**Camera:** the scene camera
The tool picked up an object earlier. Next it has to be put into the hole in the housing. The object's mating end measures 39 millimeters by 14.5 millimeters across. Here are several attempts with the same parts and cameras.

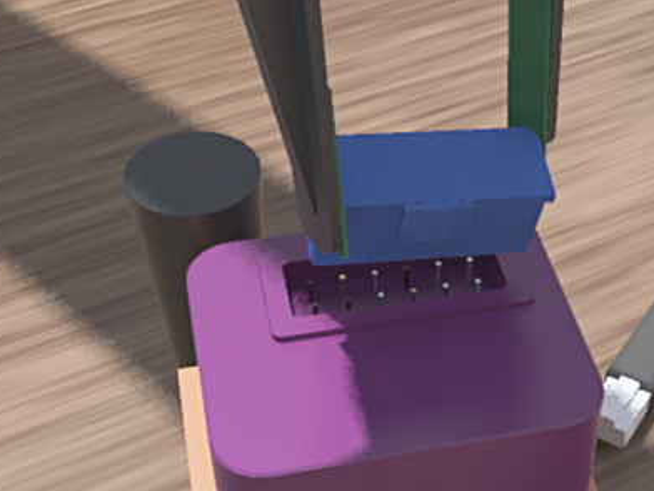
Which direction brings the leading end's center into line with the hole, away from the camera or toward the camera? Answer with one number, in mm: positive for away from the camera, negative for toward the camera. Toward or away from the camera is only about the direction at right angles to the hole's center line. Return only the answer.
-0.7
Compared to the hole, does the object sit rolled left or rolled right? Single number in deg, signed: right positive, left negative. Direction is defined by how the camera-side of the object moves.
-1
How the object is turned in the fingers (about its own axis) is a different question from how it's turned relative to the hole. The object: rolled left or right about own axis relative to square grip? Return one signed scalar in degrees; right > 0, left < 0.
-26
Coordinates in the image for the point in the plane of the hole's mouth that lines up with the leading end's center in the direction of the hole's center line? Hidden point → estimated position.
(414, 272)

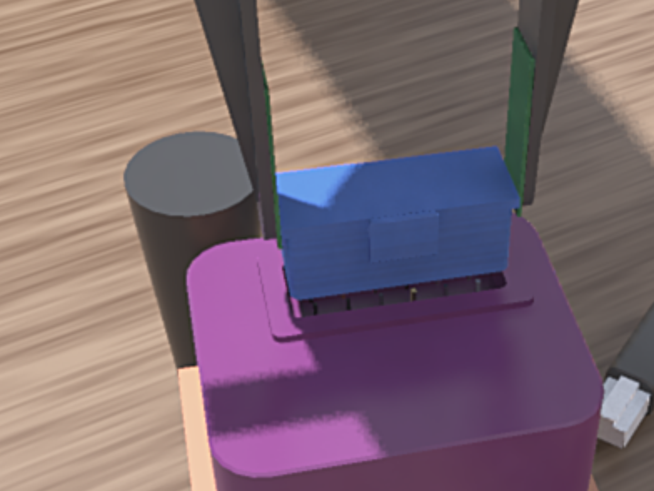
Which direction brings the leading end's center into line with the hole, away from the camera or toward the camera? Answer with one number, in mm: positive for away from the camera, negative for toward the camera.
0.0
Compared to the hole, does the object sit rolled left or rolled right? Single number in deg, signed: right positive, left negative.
0
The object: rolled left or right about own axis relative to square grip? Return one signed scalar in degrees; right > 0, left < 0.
0
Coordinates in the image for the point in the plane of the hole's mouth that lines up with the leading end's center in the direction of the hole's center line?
(394, 275)

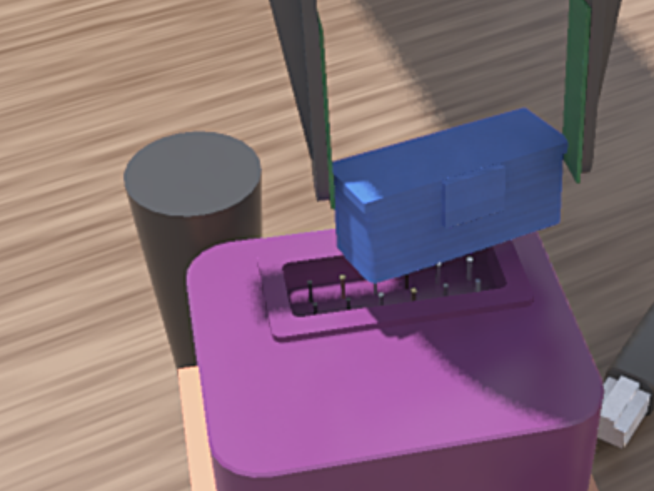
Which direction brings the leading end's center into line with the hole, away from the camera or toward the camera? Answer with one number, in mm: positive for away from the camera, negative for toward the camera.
-2.2
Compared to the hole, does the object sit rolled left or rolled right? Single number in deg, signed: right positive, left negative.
17
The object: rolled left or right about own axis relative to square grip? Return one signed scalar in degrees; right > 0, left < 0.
19
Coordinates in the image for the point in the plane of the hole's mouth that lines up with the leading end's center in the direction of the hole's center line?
(448, 268)

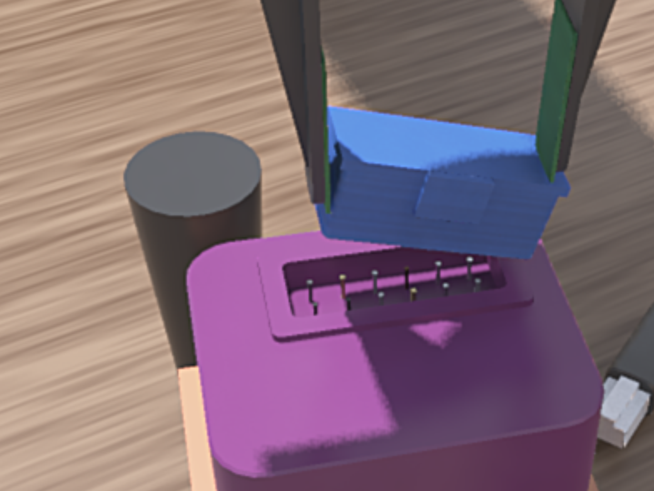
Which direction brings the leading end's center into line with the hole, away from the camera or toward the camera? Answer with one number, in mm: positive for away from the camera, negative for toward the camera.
-1.1
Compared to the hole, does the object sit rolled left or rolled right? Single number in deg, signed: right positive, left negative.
-1
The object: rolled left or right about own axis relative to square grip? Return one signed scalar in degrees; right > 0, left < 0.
-1
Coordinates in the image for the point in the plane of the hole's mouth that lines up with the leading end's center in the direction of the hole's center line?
(421, 271)

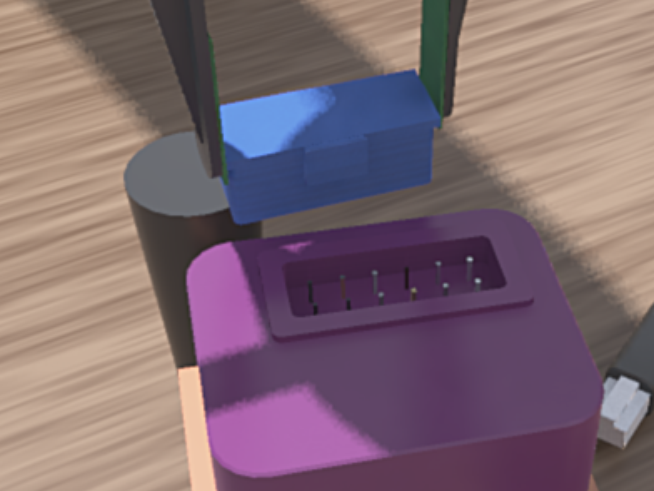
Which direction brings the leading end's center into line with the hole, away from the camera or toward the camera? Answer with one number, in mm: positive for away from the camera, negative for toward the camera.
-25.0
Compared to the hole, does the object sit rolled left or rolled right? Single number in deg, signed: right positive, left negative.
6
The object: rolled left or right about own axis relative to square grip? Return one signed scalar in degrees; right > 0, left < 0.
-5
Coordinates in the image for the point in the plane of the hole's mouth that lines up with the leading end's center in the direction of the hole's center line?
(326, 189)

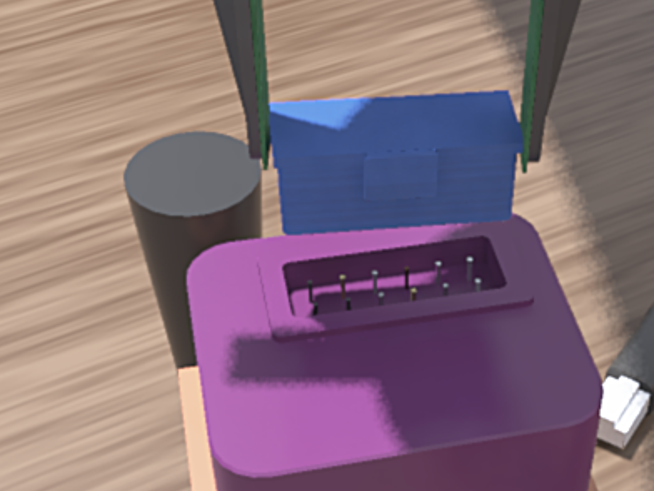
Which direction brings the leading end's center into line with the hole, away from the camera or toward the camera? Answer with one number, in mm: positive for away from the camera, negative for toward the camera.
0.0
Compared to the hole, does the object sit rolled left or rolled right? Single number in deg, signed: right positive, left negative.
-5
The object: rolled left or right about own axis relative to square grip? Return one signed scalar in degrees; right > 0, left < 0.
7
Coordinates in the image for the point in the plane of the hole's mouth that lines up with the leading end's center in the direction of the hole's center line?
(394, 275)

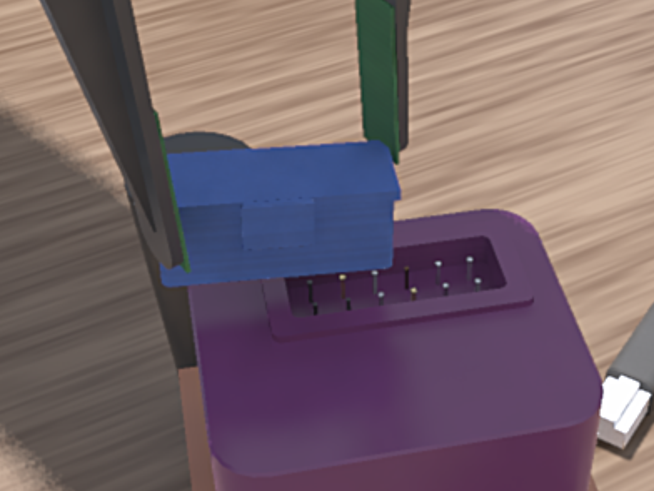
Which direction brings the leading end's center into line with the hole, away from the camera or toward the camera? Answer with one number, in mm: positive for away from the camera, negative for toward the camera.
3.0
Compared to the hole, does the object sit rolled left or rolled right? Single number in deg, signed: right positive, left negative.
-2
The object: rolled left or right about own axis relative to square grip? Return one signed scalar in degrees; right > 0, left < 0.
-27
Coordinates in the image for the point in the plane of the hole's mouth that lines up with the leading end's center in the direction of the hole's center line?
(279, 291)

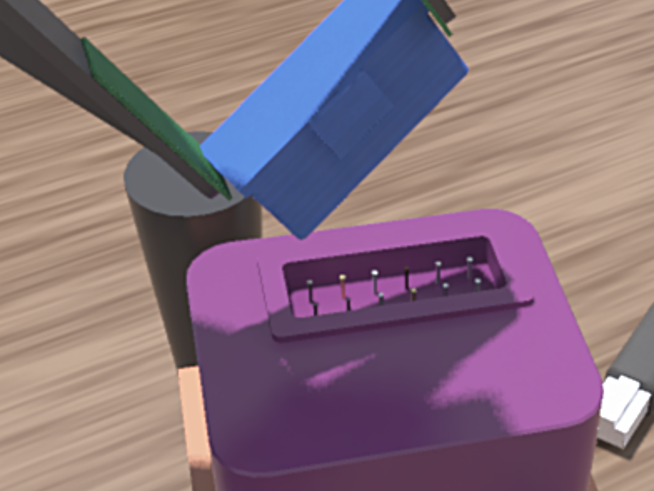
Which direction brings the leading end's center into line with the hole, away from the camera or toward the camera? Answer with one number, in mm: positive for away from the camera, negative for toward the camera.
0.7
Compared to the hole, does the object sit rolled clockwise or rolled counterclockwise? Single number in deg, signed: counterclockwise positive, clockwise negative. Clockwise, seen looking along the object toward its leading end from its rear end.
21
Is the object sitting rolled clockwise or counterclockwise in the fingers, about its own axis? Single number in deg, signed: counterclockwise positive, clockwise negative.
14
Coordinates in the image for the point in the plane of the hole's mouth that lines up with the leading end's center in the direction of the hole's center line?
(368, 278)
